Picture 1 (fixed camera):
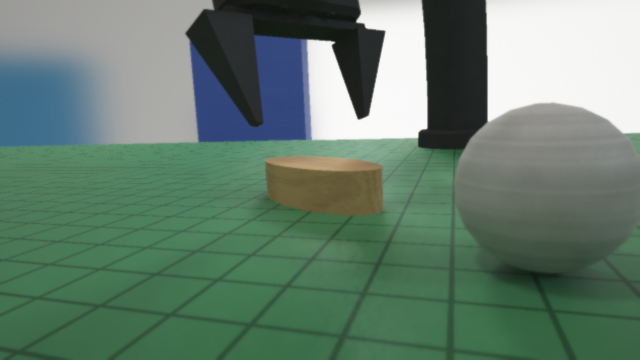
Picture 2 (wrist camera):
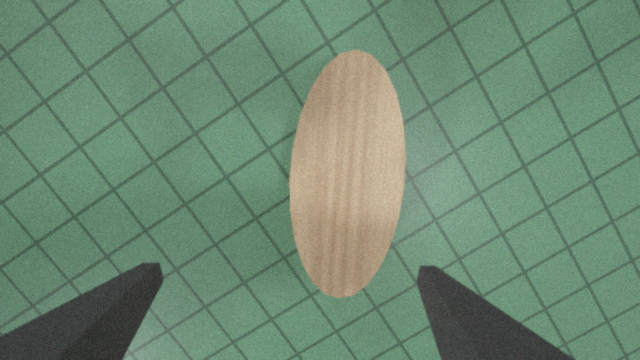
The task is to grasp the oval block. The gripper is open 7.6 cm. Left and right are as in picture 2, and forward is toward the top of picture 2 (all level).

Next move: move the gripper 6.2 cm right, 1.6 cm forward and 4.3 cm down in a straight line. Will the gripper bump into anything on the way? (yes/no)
yes
